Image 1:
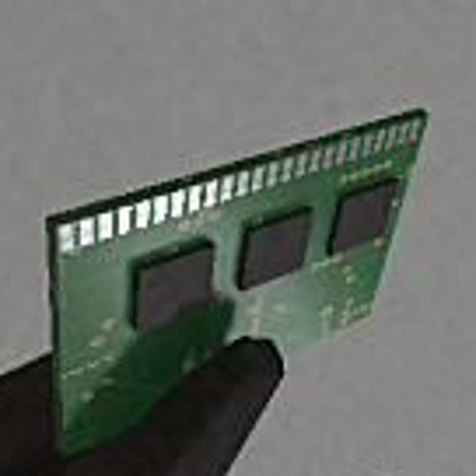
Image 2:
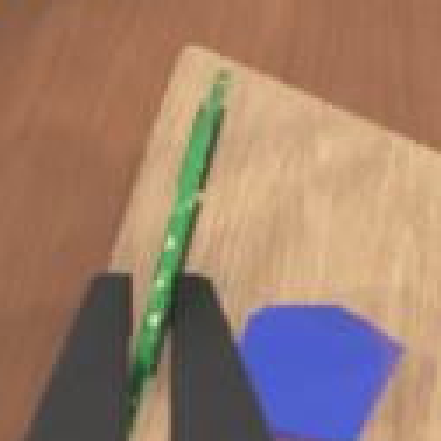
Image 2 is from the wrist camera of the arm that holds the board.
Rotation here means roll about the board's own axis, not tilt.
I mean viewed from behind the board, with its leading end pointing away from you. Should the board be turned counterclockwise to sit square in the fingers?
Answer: yes
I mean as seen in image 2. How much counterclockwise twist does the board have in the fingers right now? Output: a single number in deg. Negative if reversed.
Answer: -13
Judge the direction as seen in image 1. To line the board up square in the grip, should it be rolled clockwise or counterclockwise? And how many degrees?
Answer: 13° clockwise
